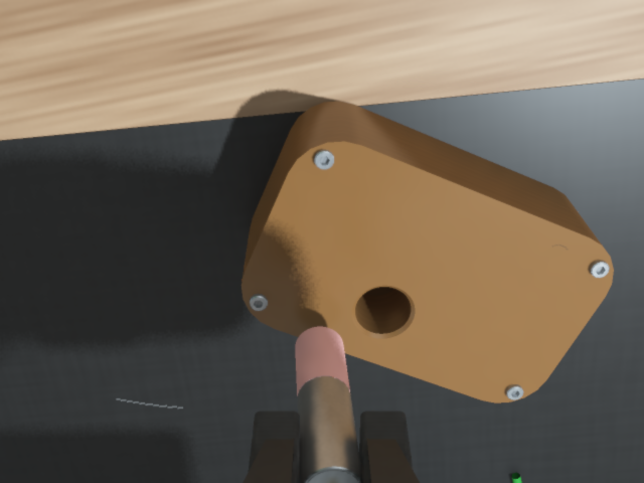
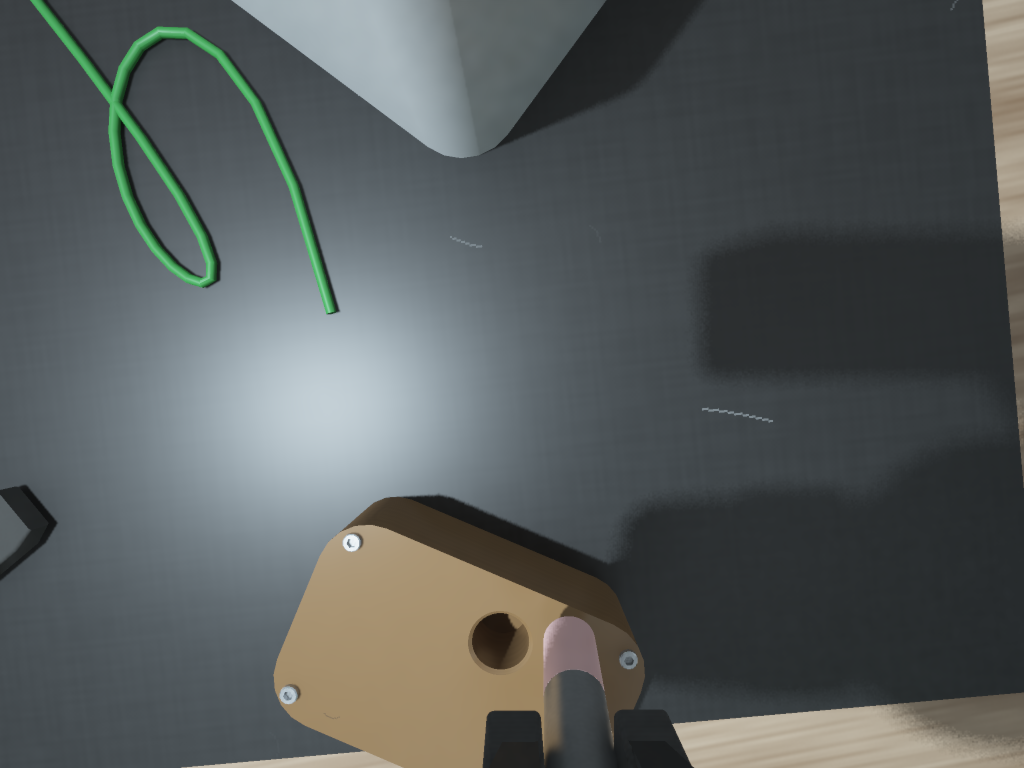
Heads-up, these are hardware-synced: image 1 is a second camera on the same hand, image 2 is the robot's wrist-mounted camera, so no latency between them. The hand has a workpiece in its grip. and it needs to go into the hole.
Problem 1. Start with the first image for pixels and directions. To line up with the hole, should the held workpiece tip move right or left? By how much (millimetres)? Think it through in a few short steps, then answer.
Leading end at [319, 346], hole at [383, 312]
Gap along the axis ≈ 6.8 mm
Pushed straight in, it lands at [318, 328]
Its miss has a component of 65.7 px left
Scale that way ≈ 4.46 px/mm
Offset = 65.7 / 4.46 = 14.7 mm
Answer: 14.7 mm right
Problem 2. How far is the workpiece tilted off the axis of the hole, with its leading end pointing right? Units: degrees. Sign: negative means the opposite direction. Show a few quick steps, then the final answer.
Leading end at [319, 346]
30 mm back along its center line: [327, 437]
If it were straight, that would be at [321, 442]
The difference has a component of 6.8 px right
At about 5.49 px/mm, that's 6.8 / 5.49 = 1.2 mm
Its back end leans asin(1.2 / 30) = 2° that way, so its leading end points left
Answer: -2
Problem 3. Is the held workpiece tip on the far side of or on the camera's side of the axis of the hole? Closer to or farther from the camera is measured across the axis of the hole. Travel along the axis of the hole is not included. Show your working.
The first image: leading end at [319, 346], hole at [383, 312]
The second image: leading end at [569, 640], hole at [500, 643]
Let g be the gap along the axis, d the offset away from the first image's camera, and s the offset to the right in the first image
s ≈ -14.7 mm
In the first image it looks 5.1 mm out along the axis: 0.55 g + 0.83 d + 0.07 s = 5.1
In the second image it looks -1.7 mm out along the axis: 0.46 g - 0.88 d + 0.16 s = -1.7
Solving: g = 6.9 mm, d = 2.8 mm
Answer: far side
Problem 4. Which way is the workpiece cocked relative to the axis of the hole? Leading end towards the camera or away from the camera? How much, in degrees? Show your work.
Leading end at [319, 346]
30 mm back along its center line: [327, 437]
If it were straight, that would be at [321, 442]
The difference has a component of 5.1 px towards the camera
At about 4.2 px/mm, that's 5.1 / 4.2 = 1.2 mm
Its back end leans asin(1.2 / 30) = 2° that way, so its leading end points away from the camera
Answer: 2° away
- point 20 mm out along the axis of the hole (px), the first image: [392, 367]
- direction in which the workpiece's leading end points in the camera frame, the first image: [-0.05, -0.43, 0.90]
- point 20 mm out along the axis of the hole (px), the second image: [495, 698]
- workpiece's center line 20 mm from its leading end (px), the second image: [575, 704]
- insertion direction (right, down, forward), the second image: [0.02, -0.02, 1.00]
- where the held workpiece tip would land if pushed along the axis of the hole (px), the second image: [566, 624]
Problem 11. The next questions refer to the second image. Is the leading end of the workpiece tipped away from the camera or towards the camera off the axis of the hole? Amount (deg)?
2° towards
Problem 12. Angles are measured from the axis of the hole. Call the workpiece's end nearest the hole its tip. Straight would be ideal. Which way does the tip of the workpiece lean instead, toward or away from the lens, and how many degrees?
Toward the lens, 2°
